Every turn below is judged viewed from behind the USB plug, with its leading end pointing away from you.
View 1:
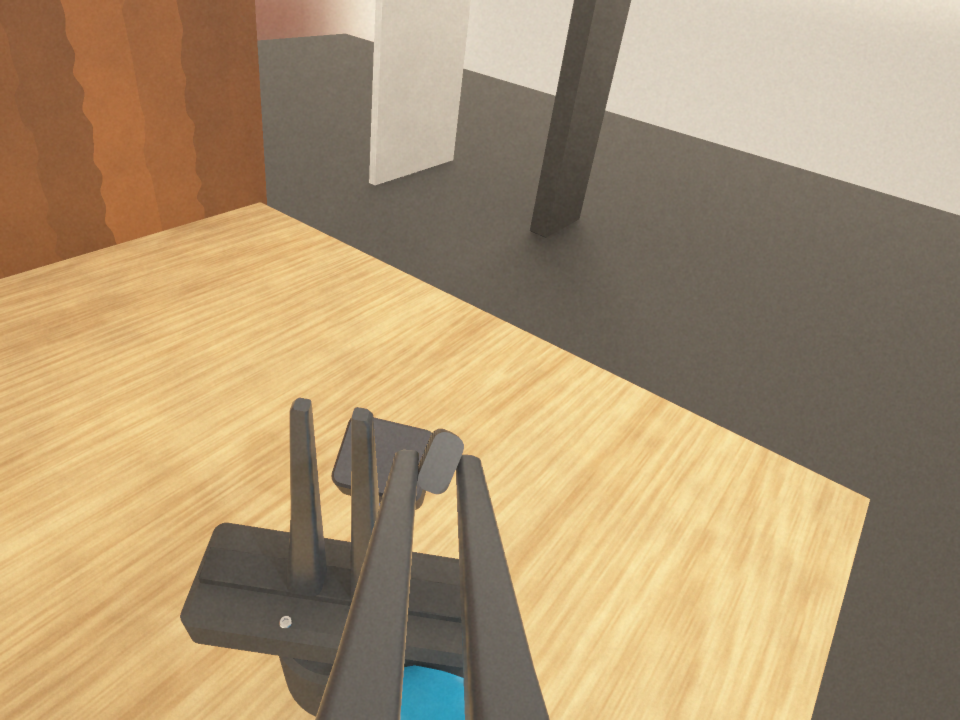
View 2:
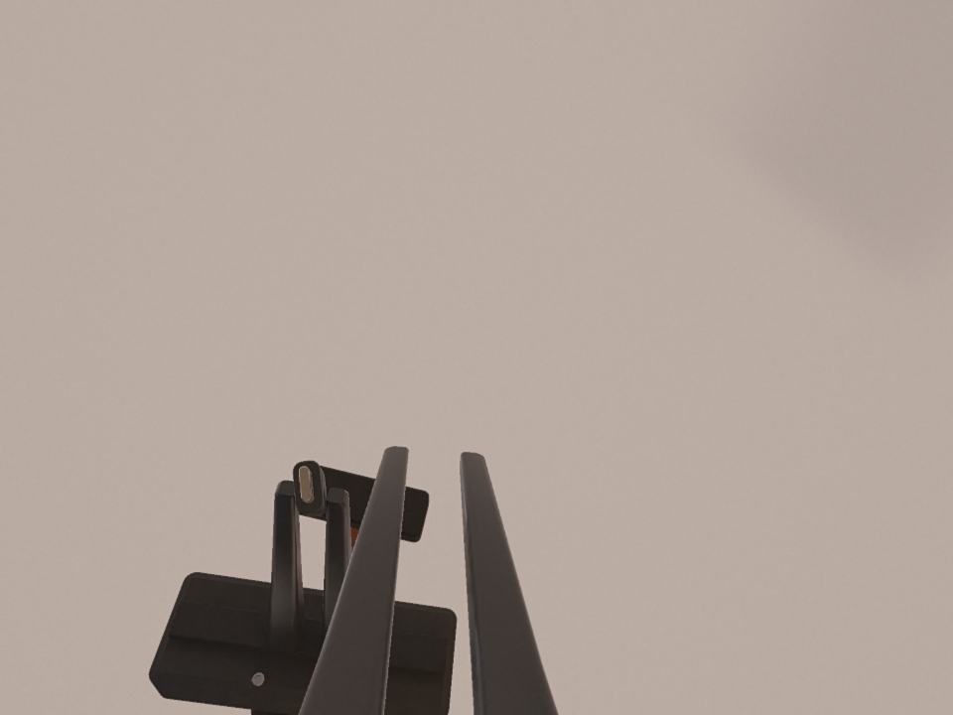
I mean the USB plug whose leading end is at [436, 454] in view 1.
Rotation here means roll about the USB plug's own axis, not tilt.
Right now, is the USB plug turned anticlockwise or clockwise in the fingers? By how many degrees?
18° clockwise

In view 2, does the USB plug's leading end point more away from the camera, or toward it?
Toward

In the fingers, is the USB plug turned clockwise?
Yes

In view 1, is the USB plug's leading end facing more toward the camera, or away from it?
Away
